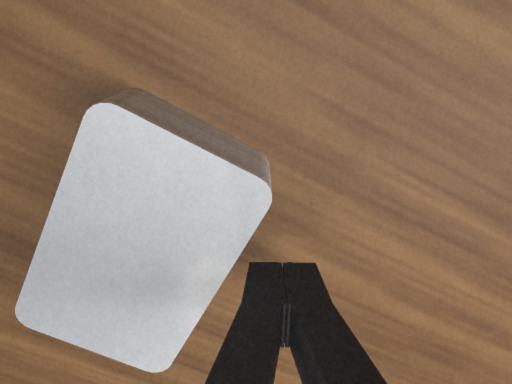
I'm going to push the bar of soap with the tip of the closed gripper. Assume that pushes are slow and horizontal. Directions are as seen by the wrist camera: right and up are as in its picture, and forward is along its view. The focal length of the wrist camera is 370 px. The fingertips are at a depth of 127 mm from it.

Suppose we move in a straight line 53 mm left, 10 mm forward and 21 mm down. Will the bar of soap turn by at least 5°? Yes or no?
Yes
